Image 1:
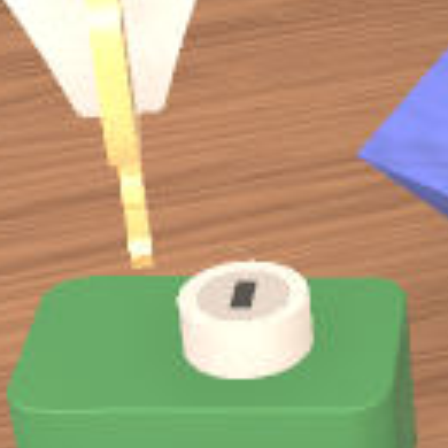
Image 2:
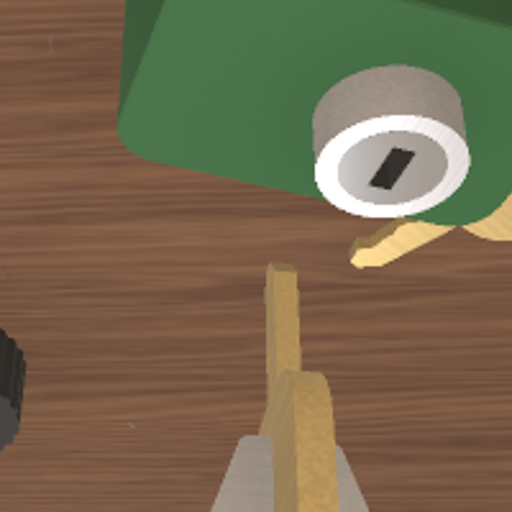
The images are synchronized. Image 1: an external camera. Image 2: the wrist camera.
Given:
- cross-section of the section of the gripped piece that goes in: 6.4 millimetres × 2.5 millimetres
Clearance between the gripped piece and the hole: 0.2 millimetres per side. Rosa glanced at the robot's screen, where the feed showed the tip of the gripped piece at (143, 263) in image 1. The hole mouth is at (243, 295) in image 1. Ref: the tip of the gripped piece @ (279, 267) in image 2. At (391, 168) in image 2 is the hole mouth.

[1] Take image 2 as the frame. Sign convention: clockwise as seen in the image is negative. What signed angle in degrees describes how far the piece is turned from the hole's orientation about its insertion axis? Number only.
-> 11
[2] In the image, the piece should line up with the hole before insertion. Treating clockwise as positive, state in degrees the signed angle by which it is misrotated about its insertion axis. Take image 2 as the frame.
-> -11°
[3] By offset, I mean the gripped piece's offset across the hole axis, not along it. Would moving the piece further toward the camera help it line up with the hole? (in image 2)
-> Yes
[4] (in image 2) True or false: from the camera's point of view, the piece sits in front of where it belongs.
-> False
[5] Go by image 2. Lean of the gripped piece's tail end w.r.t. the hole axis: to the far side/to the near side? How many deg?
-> 0°
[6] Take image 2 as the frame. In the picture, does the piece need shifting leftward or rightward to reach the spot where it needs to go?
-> It needs shifting rightward.
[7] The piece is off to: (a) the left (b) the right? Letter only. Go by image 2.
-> a
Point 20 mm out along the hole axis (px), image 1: (228, 166)
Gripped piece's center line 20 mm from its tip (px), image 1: (124, 128)
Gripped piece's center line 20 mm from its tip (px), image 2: (284, 419)
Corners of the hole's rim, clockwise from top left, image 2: (393, 146), (416, 152), (390, 190), (367, 185)
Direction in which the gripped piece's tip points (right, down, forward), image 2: [0.06, -0.81, 0.58]
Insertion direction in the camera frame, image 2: [0.06, -0.81, 0.58]
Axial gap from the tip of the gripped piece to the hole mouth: 1.06 cm
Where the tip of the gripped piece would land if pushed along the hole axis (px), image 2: (276, 197)
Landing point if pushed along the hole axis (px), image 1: (152, 331)
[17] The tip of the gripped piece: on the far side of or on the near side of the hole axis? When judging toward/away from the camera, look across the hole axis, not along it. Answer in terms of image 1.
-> Near side
